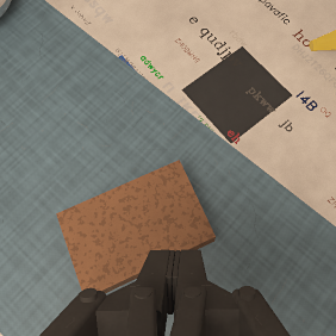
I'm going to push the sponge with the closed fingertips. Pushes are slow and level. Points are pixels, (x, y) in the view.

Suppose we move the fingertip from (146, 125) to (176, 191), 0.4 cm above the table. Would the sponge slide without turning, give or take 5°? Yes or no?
No
